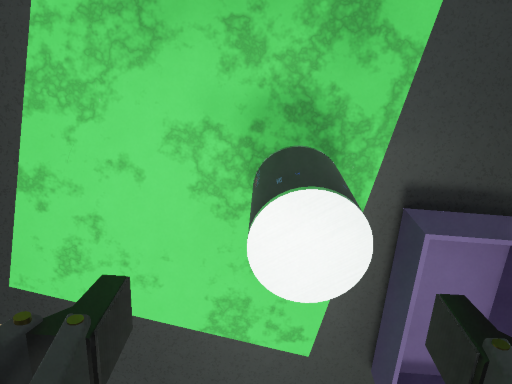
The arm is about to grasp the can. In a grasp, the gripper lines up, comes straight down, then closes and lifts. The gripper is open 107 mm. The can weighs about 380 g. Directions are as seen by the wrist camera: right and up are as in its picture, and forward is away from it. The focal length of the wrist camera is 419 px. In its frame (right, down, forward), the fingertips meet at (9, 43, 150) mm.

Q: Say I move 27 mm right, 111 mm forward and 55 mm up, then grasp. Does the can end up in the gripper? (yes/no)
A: no
